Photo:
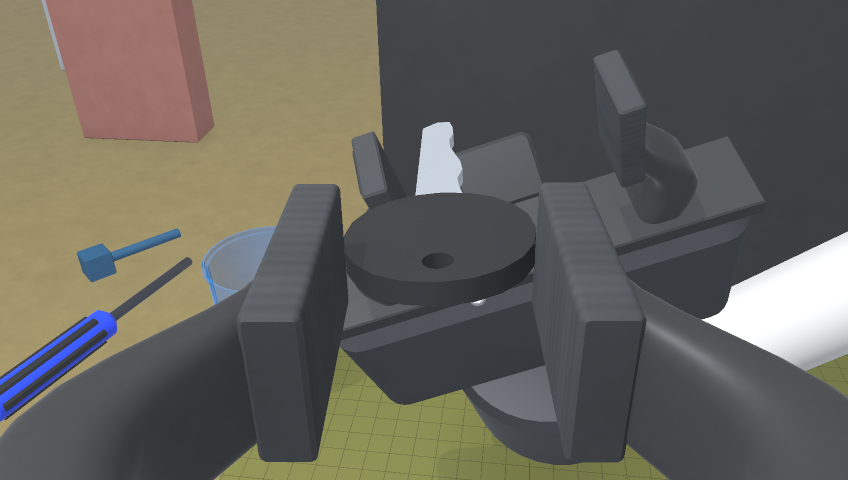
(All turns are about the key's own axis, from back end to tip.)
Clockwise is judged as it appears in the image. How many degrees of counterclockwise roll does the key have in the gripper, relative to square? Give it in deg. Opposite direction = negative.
+3
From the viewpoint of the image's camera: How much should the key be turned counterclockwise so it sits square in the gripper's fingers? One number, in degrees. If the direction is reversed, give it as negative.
-3
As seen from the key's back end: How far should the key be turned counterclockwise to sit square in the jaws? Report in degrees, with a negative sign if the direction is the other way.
-3
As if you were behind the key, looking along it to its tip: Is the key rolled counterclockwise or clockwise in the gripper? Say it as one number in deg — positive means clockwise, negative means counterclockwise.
-3
